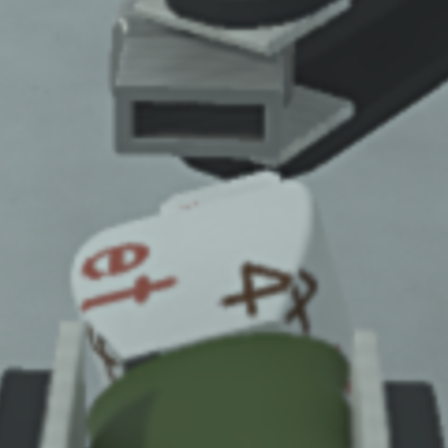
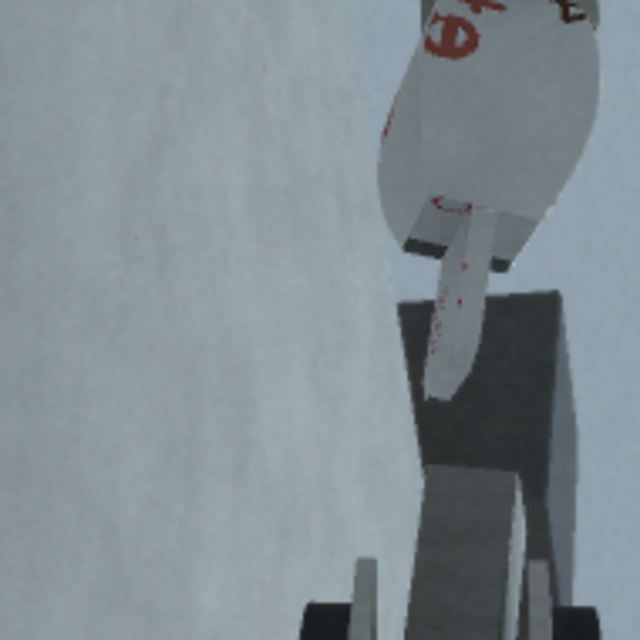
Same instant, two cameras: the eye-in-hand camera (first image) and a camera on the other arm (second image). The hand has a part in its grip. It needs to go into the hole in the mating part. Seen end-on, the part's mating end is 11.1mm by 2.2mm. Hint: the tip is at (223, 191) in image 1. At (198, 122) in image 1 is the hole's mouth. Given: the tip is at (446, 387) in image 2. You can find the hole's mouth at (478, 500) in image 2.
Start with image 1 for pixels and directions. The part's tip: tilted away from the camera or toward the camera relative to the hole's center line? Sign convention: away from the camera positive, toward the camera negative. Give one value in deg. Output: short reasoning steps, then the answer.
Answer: Tip at (223, 191)
30 mm back along its center line: (218, 353)
If it were straight, that would be at (218, 359)
The difference has a component of 5.5 px toward the camera
At about 12.2 px/mm, that's 5.5 / 12.2 = 0.5 mm
Its back end leans asin(0.5 / 30) = 1° that way, so its tip points away from the camera
So: 1

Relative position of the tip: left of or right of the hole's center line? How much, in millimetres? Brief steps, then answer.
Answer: Tip at (223, 191), hole at (198, 122)
Gap along the axis ≈ 8.2 mm
Pushed straight in, it lands at (224, 156)
Its miss has a component of 27.7 px right
Scale that way ≈ 10.55 px/mm
Offset = 27.7 / 10.55 = 2.6 mm
So: Right, 2.6 mm

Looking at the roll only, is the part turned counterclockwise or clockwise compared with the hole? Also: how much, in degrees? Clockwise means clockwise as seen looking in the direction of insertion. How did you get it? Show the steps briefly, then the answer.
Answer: Across its tip, its midline runs from (176, 204) to (270, 179)
Matched to the hole, that would run from (174, 190) to (272, 193)
So it's rolled about 18° counterclockwise
So: Counterclockwise, 18°

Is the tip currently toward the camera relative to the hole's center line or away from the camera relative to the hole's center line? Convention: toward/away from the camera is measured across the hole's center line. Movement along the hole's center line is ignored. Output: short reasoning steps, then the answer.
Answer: Image 1: tip at (223, 191), hole at (198, 122)
Image 2: tip at (446, 387), hole at (478, 500)
Let g be the gap along the axis, d the offset away from image 1's camera, and s the offset to the right in image 1
s ≈ 2.6 mm
In image 1 it looks 6.1 mm out along the axis: 0.37 g + 0.93 d - 0.02 s = 6.1
In image 2 it looks 8.5 mm out along the axis: 0.96 g - 0.03 d + 0.28 s = 8.5
Solving: g = 8.2 mm, d = 3.4 mm
So: Away

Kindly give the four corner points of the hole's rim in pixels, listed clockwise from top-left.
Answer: (131, 102), (265, 105), (264, 142), (131, 138)

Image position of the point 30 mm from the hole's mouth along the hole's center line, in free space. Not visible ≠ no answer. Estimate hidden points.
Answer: (188, 266)

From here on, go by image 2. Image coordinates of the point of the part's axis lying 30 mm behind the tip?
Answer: (492, 72)

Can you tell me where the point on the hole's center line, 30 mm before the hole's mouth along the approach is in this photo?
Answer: (516, 167)

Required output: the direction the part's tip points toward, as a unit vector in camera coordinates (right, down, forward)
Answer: [-0.14, 0.86, -0.49]

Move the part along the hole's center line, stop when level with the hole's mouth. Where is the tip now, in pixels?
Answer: (434, 486)
